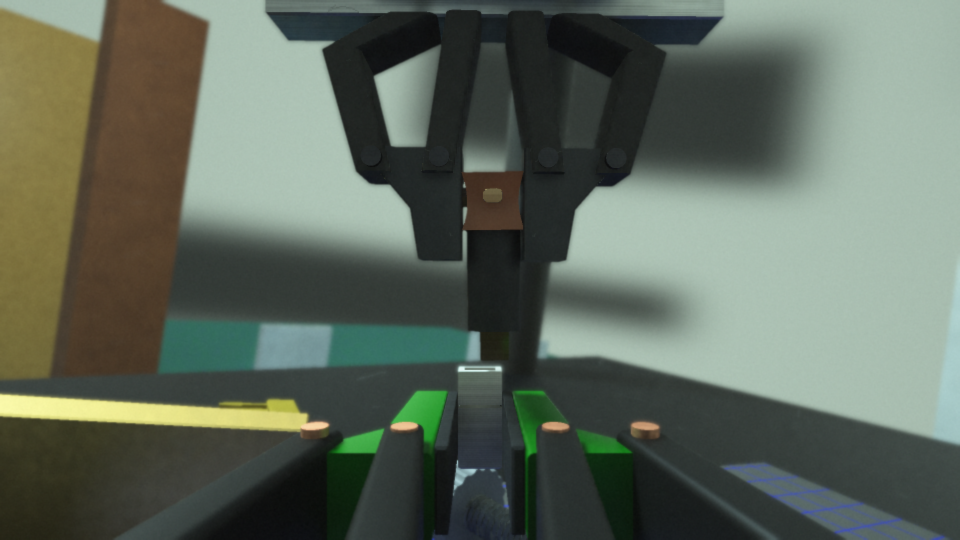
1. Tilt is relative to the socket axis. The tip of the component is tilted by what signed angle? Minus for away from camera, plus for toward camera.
-2°
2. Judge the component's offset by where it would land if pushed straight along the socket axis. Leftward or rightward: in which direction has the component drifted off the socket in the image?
Rightward
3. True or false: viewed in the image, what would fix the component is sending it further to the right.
False
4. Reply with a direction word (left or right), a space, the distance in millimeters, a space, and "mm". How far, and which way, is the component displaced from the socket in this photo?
right 3.6 mm
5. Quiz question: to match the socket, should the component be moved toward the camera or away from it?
Away from it
